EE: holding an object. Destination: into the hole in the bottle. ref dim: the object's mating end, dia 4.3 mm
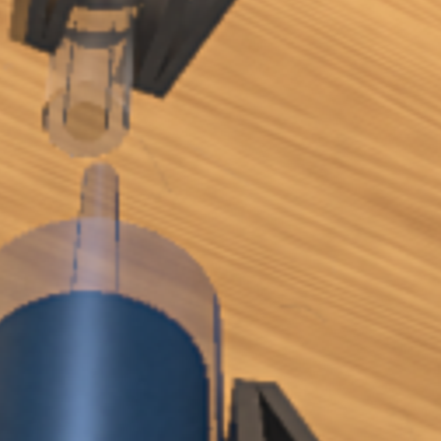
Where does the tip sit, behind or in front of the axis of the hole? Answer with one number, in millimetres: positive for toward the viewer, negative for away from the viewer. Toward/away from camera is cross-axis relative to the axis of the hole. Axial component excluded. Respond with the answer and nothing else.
0
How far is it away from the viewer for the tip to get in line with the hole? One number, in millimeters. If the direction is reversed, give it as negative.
0
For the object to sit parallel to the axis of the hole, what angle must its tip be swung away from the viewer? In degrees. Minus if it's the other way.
2
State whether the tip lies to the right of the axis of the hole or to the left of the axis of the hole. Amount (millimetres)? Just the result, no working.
2 mm right
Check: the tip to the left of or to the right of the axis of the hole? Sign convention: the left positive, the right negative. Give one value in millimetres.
-2
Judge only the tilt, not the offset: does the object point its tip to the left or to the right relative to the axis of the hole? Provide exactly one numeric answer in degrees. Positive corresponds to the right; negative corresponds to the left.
-1
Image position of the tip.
(100, 176)
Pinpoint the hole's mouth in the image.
(85, 122)
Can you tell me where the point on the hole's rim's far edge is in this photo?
(84, 141)
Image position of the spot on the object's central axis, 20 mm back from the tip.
(93, 301)
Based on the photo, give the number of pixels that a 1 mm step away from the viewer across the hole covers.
8.5
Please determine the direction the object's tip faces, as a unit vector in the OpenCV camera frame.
[0.06, -0.65, 0.75]
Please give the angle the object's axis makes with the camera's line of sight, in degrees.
34
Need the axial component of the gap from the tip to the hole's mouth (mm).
11
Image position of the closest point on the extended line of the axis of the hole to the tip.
(80, 177)
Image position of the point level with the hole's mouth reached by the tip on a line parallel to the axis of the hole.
(104, 121)
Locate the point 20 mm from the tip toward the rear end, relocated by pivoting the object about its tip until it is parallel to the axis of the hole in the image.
(92, 295)
